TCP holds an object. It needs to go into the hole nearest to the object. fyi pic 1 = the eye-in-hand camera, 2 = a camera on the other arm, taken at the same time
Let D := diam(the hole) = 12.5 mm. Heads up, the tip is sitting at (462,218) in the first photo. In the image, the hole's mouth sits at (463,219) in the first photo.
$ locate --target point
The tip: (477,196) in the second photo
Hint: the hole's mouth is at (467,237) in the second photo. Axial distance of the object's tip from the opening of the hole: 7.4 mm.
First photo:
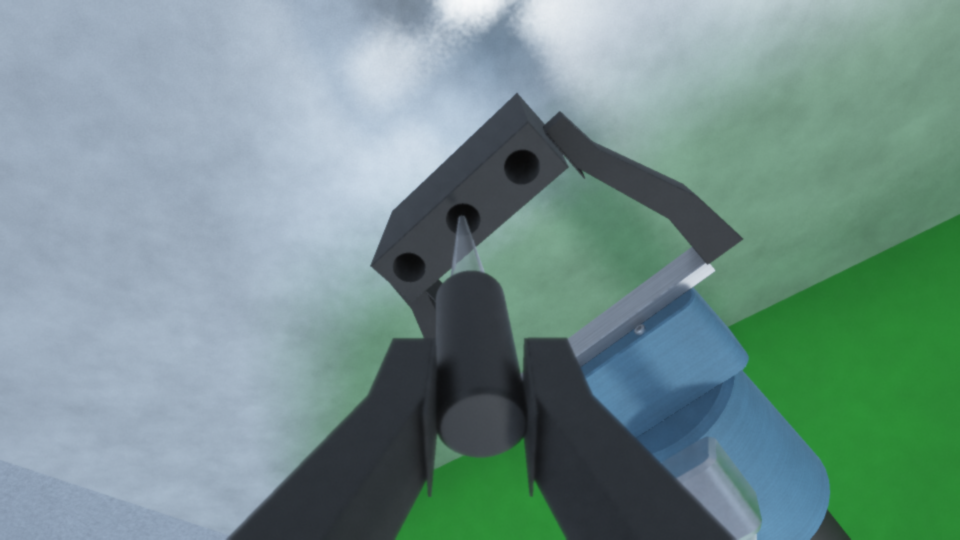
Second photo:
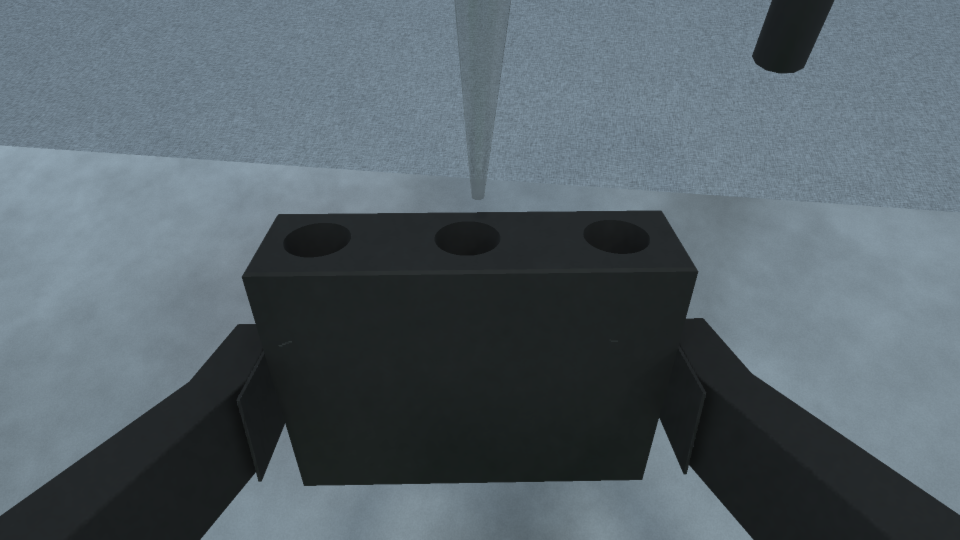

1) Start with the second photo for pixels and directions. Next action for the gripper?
Tilt the object's tail end 4.2 deg further from the camera, pivoting on its tip. Move the object 2.0 mm to the left and 2.4 mm nearer to the camera. Then slide it straight in.
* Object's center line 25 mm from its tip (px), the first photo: (465,251)
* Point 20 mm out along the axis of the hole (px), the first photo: (461,241)
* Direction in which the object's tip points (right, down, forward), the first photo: [-0.07, -0.48, 0.88]
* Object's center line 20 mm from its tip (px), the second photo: (480,90)
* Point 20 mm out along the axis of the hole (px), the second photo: (465,135)
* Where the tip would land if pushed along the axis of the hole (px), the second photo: (477,231)
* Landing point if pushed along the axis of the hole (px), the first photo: (462,211)
